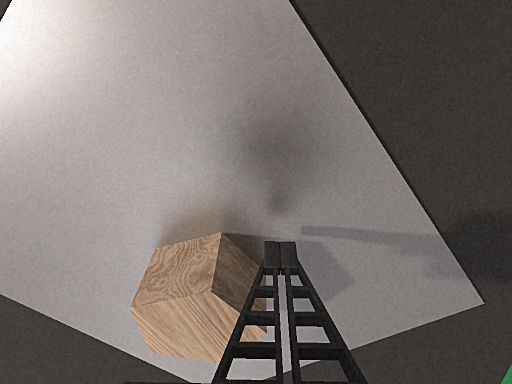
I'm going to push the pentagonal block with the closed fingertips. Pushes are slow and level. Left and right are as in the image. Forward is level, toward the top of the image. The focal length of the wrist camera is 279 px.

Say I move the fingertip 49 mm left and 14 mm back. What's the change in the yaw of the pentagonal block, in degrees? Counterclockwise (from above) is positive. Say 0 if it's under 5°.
31

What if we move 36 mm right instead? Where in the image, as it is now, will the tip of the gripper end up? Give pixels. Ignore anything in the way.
(344, 246)

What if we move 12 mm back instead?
(278, 259)

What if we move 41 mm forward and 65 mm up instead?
(297, 310)

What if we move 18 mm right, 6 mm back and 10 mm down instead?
(308, 240)

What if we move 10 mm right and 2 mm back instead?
(296, 247)

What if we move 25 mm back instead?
(277, 274)
